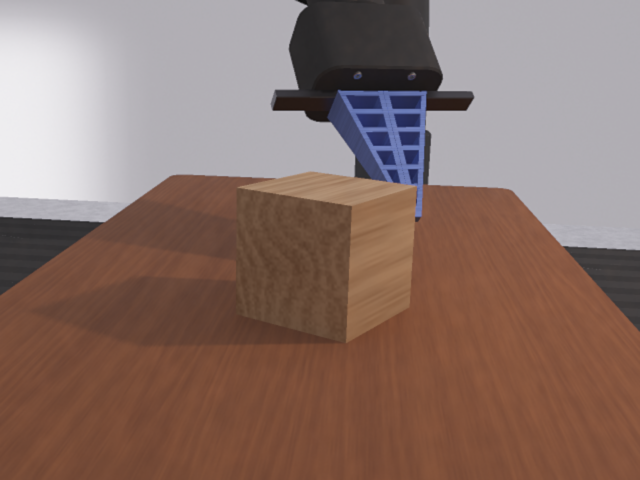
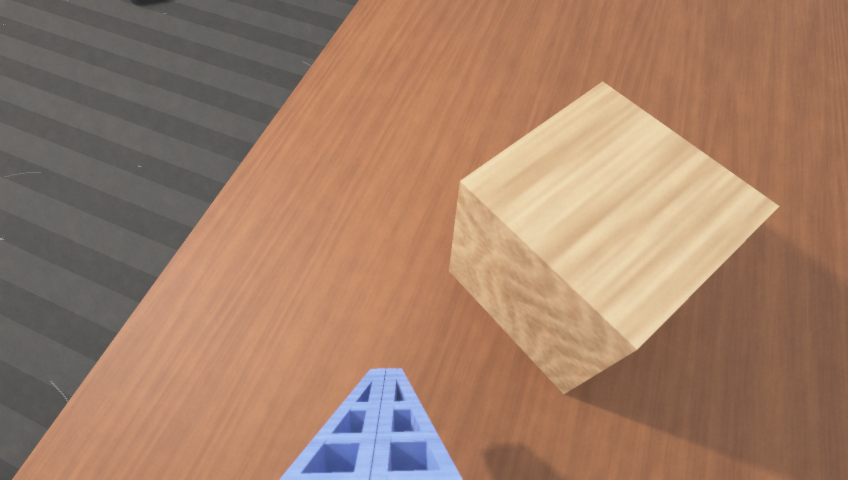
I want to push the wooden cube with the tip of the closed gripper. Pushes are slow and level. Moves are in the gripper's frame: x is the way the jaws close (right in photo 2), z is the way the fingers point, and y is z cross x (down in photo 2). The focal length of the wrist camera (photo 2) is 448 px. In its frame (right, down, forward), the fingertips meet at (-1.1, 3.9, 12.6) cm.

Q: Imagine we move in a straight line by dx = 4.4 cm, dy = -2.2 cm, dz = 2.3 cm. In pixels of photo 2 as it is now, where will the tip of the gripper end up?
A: (528, 271)

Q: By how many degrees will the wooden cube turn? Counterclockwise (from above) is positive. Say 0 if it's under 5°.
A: 0
